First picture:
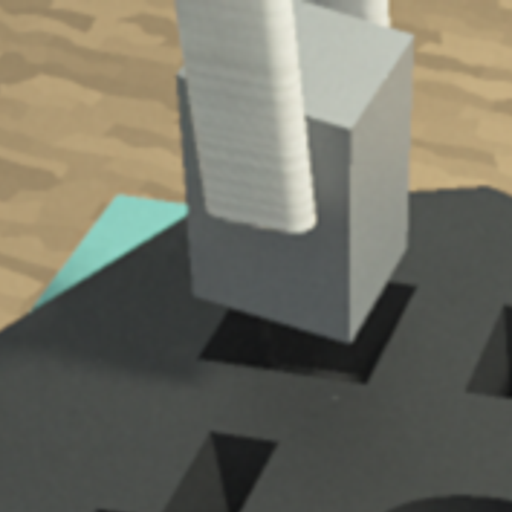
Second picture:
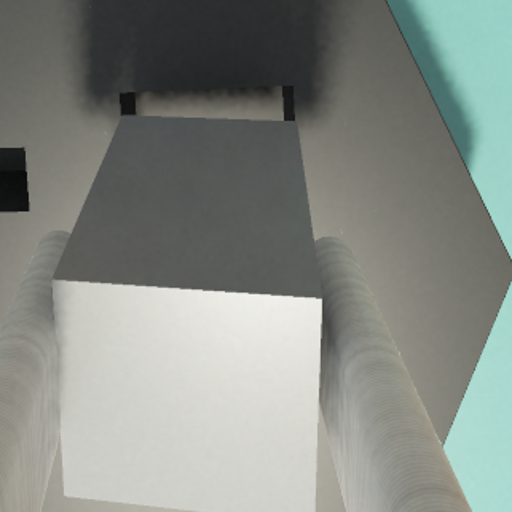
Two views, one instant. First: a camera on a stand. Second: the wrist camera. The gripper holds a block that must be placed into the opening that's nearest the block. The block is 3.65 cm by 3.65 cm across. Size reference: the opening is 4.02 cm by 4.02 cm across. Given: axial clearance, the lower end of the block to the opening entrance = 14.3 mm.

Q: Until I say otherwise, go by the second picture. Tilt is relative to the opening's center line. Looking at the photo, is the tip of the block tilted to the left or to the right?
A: To the right.
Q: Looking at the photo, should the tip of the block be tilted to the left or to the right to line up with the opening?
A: To the left.
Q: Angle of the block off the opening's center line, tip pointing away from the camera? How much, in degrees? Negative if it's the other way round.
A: -8.3
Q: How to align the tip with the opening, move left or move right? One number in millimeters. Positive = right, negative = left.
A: 0.3
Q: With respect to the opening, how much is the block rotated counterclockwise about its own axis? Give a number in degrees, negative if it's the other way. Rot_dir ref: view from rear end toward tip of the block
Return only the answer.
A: -3.3
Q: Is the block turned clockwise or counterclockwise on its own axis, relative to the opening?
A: Clockwise
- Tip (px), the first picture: (302, 271)
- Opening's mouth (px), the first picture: (310, 321)
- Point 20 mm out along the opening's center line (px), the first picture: (299, 249)
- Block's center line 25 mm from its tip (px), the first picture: (301, 182)
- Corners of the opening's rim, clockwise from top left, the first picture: (257, 261), (418, 285), (367, 385), (196, 359)
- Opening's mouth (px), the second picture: (210, 173)
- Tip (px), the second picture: (208, 197)
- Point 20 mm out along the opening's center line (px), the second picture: (210, 206)
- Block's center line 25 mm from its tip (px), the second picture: (200, 266)
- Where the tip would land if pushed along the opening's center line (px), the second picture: (208, 174)
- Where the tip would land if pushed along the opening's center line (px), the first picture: (311, 322)
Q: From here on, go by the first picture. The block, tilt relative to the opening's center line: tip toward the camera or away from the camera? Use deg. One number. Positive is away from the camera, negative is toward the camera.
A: 6.6
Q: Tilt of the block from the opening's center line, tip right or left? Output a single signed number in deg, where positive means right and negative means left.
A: -5.9
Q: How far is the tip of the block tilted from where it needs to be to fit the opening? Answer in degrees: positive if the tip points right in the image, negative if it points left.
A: -5.9°
